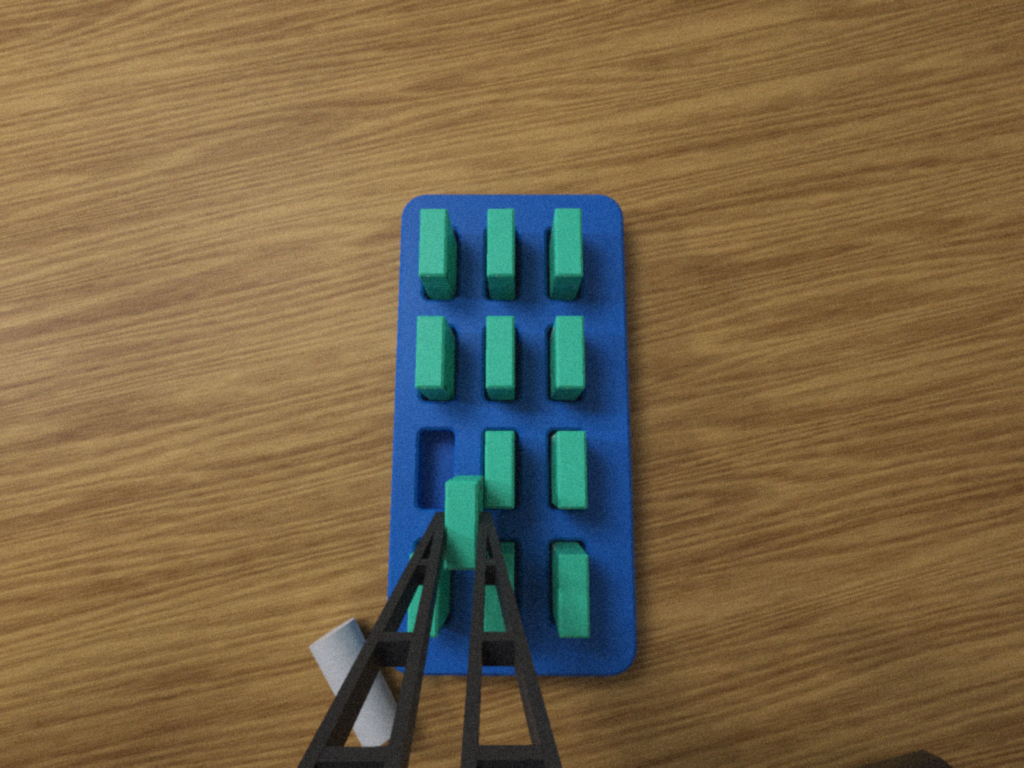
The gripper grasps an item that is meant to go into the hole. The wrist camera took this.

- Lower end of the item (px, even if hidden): (469, 512)
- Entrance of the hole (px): (435, 469)
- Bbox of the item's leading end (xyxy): [457, 477, 481, 547]
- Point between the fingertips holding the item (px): (463, 520)
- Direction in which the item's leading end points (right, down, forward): [0.00, 0.11, 0.99]
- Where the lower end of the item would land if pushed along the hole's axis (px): (471, 510)
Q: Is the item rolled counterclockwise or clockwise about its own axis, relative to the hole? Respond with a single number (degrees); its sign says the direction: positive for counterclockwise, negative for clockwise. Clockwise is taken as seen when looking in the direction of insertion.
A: 0
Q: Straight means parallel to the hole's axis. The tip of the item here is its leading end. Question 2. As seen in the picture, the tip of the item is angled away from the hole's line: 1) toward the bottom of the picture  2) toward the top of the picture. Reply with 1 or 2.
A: 2
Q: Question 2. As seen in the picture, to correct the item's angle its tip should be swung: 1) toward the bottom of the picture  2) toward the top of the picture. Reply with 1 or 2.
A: 1
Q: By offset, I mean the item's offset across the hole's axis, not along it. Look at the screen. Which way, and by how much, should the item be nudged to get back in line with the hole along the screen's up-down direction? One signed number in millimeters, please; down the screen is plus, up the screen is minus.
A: -14.5 mm
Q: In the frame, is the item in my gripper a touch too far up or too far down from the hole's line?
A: down
